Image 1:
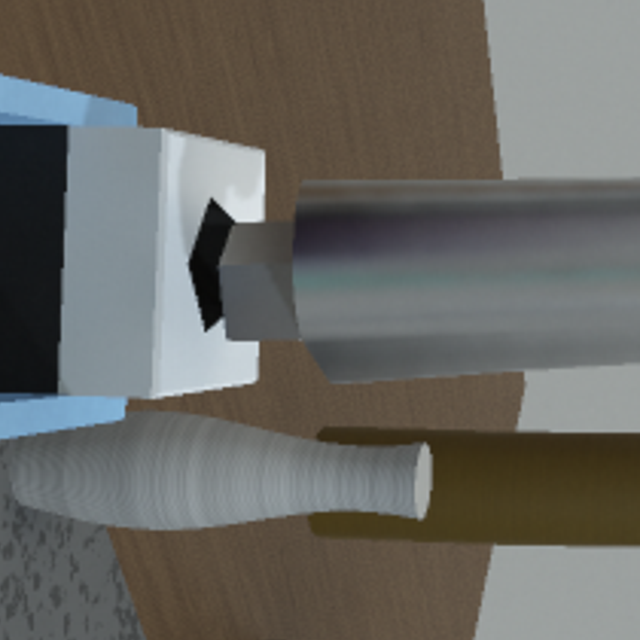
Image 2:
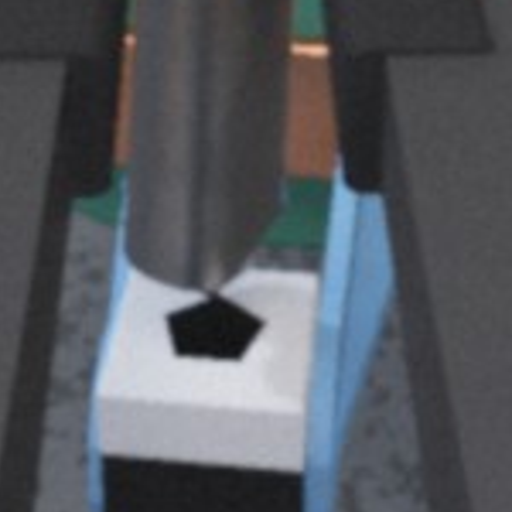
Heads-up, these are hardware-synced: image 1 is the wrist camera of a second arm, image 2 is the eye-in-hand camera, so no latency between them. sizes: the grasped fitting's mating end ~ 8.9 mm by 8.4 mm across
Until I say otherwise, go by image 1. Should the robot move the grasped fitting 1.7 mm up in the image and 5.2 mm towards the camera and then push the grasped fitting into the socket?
Not yet. That move goes the wrong way. Tilt the grasped fitting's tail end 4° down in the image and 8° towards the camera, pivoting on its tip. Twist it 19° counterclockwise, as seen from its tail end. Move the grasped fitting 1.7 mm up in the image and 5.2 mm away from the camera. Then guide it straight in.
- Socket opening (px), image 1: (216, 264)
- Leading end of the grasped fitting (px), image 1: (233, 288)
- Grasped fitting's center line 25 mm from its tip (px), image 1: (586, 275)
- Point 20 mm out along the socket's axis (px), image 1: (480, 273)
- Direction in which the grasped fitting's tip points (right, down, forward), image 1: [-1.00, 0.04, -0.02]
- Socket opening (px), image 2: (213, 329)
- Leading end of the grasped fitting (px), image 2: (203, 263)
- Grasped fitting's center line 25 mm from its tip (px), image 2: (213, 62)
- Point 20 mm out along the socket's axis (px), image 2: (210, 151)
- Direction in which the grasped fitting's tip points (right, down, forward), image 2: [-0.04, 0.83, 0.56]
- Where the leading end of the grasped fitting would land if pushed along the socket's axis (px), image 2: (203, 292)
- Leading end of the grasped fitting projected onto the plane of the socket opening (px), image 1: (186, 286)
